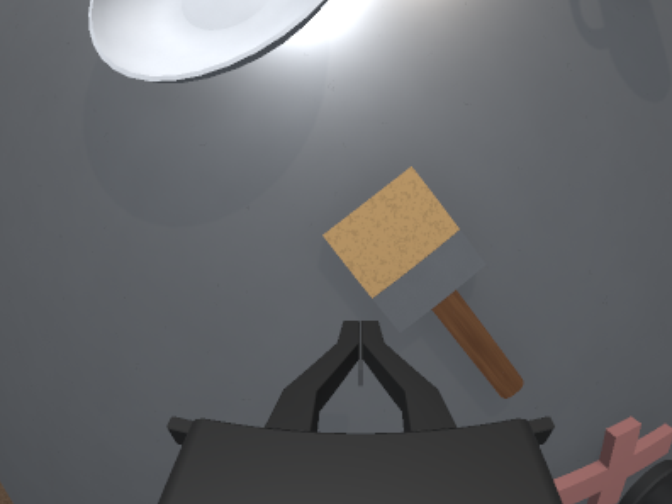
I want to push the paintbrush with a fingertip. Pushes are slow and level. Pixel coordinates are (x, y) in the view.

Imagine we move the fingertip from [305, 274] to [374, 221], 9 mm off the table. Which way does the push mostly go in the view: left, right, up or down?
right

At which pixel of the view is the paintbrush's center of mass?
[431, 284]

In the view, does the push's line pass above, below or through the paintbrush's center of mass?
Above it

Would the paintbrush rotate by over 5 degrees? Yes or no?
Yes
